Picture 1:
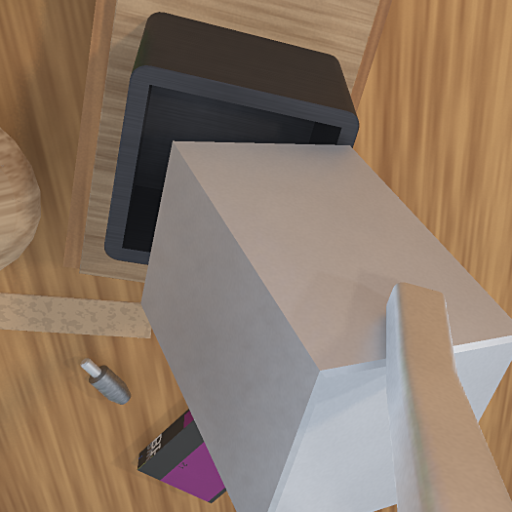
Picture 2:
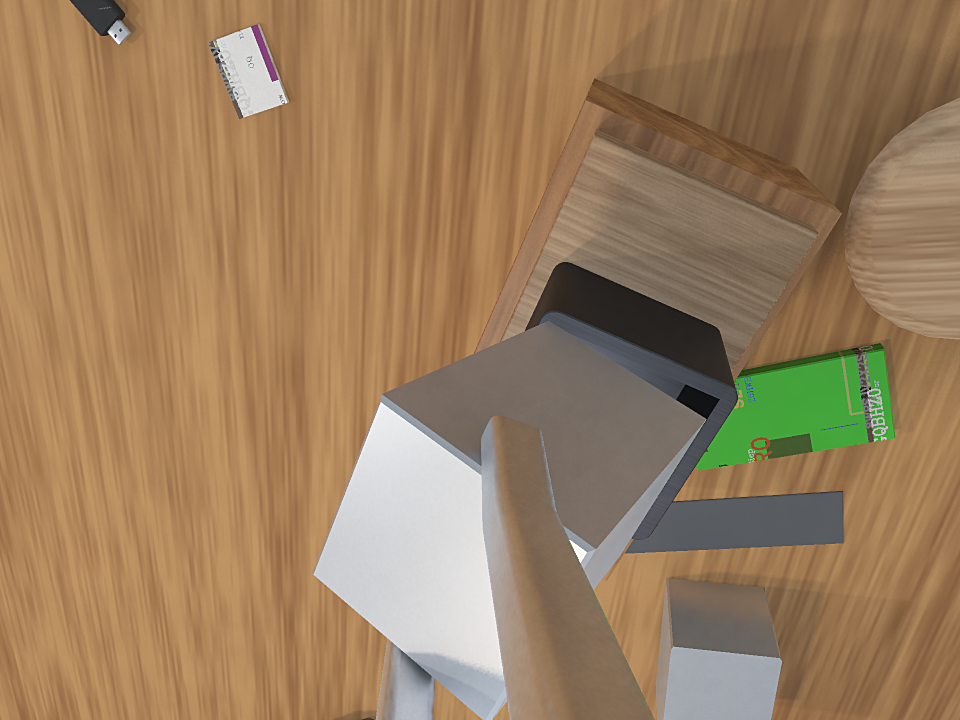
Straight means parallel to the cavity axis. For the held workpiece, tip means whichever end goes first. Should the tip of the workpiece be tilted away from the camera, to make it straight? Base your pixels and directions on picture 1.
Yes

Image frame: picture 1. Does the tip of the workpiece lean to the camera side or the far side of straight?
It leans to the camera side, by 6°.

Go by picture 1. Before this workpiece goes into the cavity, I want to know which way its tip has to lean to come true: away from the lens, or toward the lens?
Away from the lens

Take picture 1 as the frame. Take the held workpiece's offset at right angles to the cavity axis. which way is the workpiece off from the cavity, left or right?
right

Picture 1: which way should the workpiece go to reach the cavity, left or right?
left

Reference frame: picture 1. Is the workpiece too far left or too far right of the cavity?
right

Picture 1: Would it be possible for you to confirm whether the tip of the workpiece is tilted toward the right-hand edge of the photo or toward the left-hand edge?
It is tilted toward the left-hand edge.

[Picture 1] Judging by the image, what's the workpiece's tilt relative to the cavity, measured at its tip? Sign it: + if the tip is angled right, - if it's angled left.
-21°

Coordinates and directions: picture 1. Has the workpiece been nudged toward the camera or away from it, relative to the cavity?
Away from it
